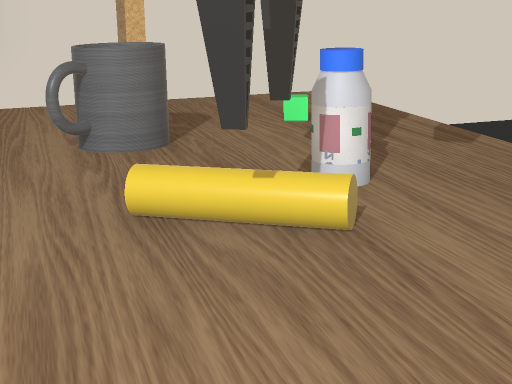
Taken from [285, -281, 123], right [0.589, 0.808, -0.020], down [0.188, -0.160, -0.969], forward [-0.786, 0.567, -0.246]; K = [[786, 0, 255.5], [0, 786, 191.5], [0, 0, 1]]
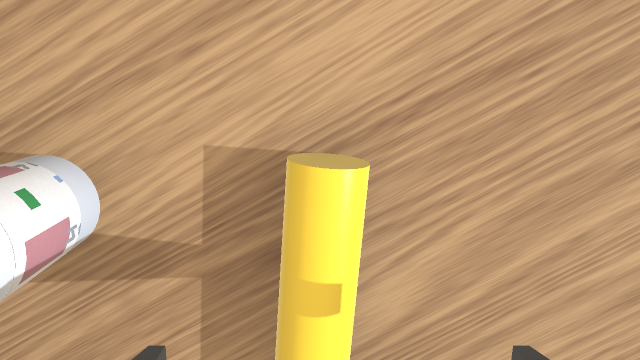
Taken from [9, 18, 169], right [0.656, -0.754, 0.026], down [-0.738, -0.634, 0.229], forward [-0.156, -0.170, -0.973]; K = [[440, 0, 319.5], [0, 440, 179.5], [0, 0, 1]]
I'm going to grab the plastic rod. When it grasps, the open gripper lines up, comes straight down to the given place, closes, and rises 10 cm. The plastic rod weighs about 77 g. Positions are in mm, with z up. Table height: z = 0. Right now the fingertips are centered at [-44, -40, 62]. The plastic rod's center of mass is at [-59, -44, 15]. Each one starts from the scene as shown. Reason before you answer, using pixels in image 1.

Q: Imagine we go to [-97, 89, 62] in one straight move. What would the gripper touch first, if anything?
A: Path of the gripper's tip: [260, 112] to [367, 84]
Height above the table: 62 mm to 62 mm
After 42 mm, a finger hits the bottle at [327, 50].
Answer: The bottle

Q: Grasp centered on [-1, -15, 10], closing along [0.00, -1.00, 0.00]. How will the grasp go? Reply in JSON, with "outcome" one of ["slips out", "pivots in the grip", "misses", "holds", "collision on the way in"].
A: Open fingertips: [275, 234] and [414, 200]
Their height above the table: 10 mm
Way in: clear.
The fingers overlap it by 19 mm from their tips.
They meet a corner or a slope.
That's too steep for friction to hold.
Answer: {"outcome": "slips out"}

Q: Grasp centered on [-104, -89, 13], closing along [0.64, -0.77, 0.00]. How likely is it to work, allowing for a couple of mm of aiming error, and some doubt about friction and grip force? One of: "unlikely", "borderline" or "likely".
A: Open fingertips: [90, 219] and [158, 176]
Their height above the table: 13 mm
Way in: clear.
The fingers overlap it by 16 mm from their tips.
Width at the pads: 28 mm
Once gripped, the pads press on it head-on.
Weight: about 77 g
Center of mass: [239, 195], 62 mm horizontally from the middle of where it's gripped
The pads can hold that.
Answer: likely

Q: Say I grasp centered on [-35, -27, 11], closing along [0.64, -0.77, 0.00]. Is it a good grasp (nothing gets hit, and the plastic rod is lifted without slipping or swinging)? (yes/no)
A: Open fingertips: [270, 231] and [306, 184]
Their height above the table: 11 mm
Way in: clear.
The fingers overlap it by 18 mm from their tips.
Width at the pads: 29 mm
Once gripped, the pads press on it head-on.
Weight: about 77 g
Center of mass: [239, 195], 29 mm horizontally from the middle of where it's gripped
The pads can hold that.
Answer: yes

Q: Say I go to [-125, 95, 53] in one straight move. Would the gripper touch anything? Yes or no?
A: Path of the gripper's tip: [260, 112] to [346, 93]
Height above the table: 62 mm to 53 mm
After 46 mm, a finger hits the bottle at [321, 49].
Answer: Yes

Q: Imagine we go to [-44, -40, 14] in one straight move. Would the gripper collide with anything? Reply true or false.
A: Path of the gripper's tip: [260, 112] to [261, 200]
Height above the table: 62 mm to 14 mm
Nothing is in the way.
Answer: false

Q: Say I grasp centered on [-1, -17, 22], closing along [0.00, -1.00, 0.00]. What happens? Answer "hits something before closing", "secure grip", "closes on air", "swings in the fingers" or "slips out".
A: Open fingertips: [273, 211] and [413, 180]
Their height above the table: 22 mm
Way in: clear.
The fingers overlap it by 7 mm from their tips.
They meet a corner or a slope.
That's too steep for friction to hold.
Answer: slips out

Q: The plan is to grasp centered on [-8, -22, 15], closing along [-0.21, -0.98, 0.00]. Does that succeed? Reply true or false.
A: Open fingertips: [245, 219] and [409, 196]
Their height above the table: 15 mm
Way in: clear.
The fingers overlap it by 15 mm from their tips.
They meet a corner or a slope.
That's too steep for friction to hold.
Answer: false
